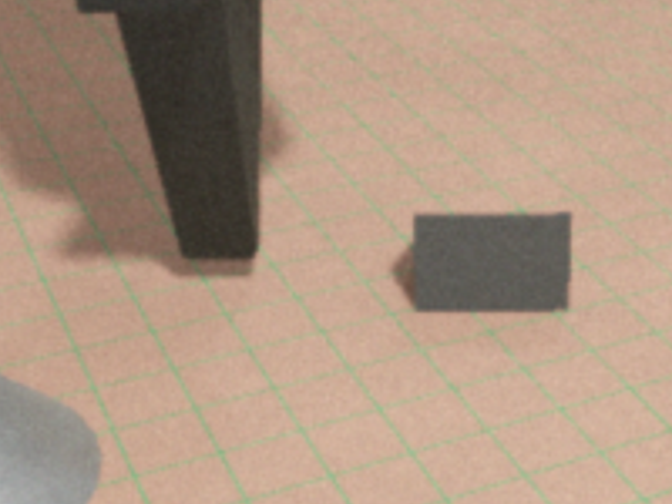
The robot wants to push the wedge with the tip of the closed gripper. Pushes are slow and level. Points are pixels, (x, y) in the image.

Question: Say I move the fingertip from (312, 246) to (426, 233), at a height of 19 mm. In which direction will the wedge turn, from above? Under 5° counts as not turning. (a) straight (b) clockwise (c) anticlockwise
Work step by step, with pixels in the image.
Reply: In the image, it goes mostly right.
The center of mass is at (492, 250). Projected to the push's height, it's at (492, 210).
The push's line passes below the center of mass.
Pushing right, below the center of mass, turns it counterclockwise.
Answer: c
